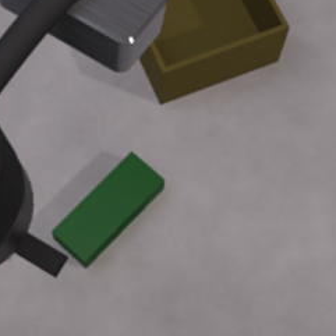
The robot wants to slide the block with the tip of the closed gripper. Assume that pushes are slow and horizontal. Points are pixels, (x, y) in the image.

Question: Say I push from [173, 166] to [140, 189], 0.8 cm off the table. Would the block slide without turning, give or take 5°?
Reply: Yes.
